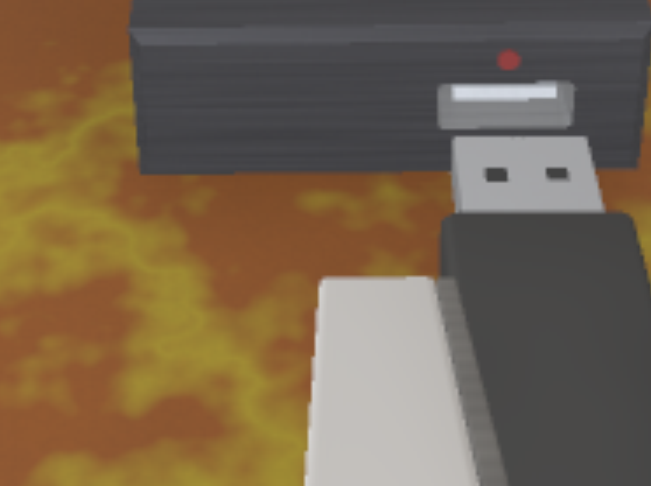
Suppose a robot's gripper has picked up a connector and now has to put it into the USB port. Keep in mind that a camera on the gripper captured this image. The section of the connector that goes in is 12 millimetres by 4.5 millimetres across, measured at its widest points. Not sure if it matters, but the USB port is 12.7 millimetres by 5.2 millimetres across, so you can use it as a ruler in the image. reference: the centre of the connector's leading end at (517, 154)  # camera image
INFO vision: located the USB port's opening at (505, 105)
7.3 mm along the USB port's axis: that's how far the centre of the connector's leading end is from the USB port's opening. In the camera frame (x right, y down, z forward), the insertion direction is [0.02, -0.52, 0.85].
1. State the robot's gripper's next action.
It's lined up and straight, so guide it straight in.
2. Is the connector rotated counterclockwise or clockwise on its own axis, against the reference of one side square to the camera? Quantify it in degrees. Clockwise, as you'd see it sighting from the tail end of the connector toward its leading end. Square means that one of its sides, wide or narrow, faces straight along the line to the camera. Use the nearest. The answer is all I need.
clockwise, 11°
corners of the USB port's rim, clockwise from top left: (438, 84), (575, 82), (571, 127), (436, 128)
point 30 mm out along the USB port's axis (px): (547, 330)
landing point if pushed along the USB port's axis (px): (508, 106)
